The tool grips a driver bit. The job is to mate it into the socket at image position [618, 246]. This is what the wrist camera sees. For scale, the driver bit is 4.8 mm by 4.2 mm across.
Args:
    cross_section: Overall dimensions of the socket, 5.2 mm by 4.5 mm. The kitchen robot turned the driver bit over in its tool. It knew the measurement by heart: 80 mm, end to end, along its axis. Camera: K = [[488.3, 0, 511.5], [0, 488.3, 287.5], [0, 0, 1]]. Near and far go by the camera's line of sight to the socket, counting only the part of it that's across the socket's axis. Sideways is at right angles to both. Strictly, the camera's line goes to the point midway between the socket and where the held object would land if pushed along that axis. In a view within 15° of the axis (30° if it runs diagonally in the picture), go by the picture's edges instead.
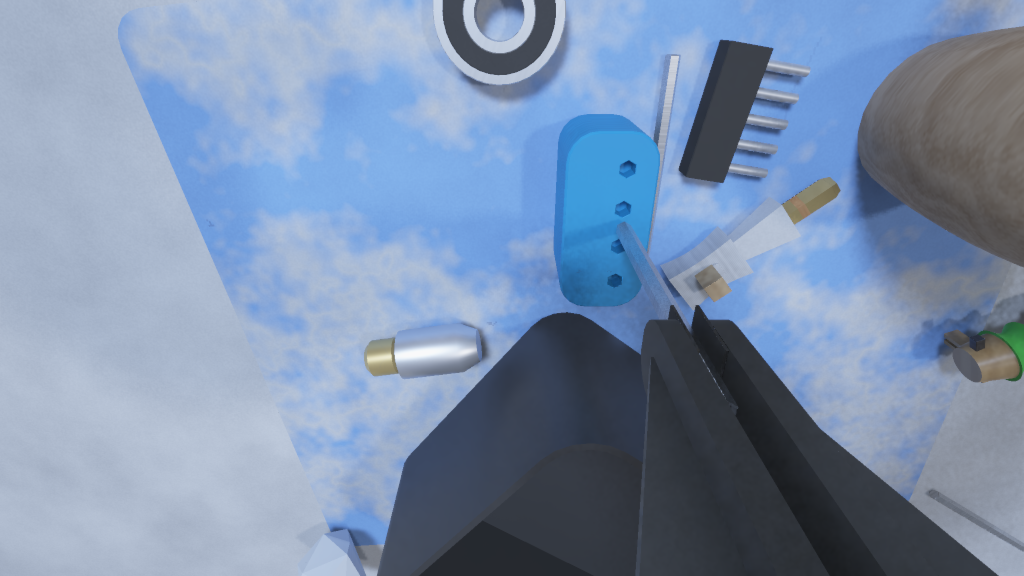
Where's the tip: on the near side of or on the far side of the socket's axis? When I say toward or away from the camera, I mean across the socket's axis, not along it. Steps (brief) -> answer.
Tip at (623, 228), socket at (618, 246)
Gap along the axis ≈ 2.6 mm
Pushed straight in, it lands at (621, 225)
Its miss has a component of 17.9 px to the near side
Scale that way ≈ 2.92 px/mm
Offset = 17.9 / 2.92 = 6.1 mm
=> near side
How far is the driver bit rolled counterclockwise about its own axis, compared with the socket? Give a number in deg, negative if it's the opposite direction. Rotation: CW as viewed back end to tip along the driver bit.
-2
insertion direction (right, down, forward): [0.00, -0.48, 0.88]
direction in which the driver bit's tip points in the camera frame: [0.00, -0.47, 0.88]
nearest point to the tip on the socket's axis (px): (620, 250)
